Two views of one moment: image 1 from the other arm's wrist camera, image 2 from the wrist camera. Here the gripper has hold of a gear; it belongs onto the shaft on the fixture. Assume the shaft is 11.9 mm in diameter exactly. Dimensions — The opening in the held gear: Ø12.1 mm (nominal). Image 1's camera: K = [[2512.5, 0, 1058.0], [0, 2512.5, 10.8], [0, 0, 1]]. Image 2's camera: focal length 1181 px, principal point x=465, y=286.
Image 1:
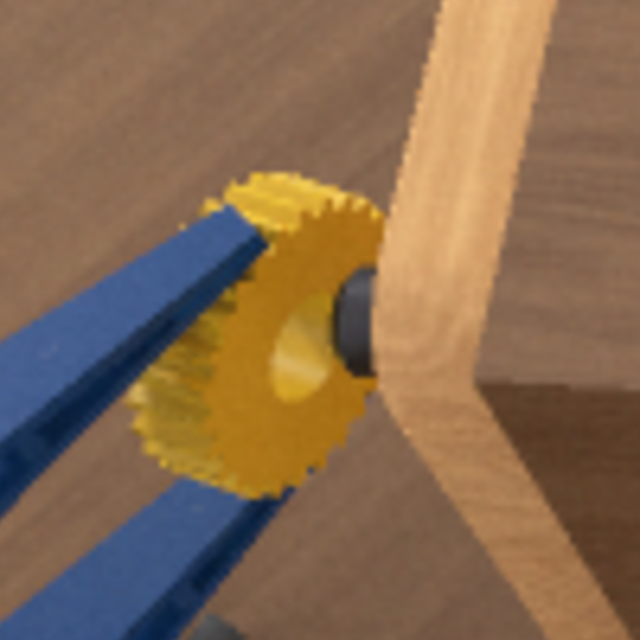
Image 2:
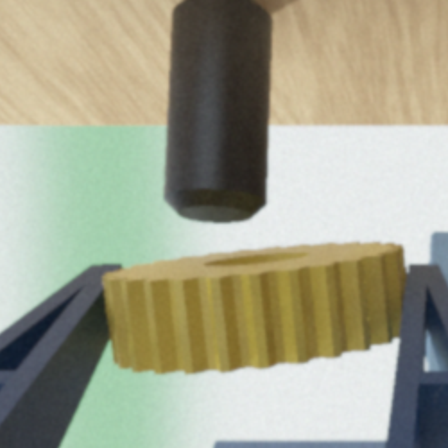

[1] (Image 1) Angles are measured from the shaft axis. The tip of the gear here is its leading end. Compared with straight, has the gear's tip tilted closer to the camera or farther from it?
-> Closer to the camera.

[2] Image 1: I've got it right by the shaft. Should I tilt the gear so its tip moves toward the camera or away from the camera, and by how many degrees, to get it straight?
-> Tip away from the camera, 12°

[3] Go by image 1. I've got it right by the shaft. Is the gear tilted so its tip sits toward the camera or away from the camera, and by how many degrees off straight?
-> Tip toward the camera, 12°

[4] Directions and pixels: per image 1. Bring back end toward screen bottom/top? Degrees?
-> Toward screen bottom, 14°

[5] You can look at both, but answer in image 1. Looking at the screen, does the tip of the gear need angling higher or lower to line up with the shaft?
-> Higher

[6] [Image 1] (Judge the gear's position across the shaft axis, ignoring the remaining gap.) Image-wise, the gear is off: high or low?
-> Low

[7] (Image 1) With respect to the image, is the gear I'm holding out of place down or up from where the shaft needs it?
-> down

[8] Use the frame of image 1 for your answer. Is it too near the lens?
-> No
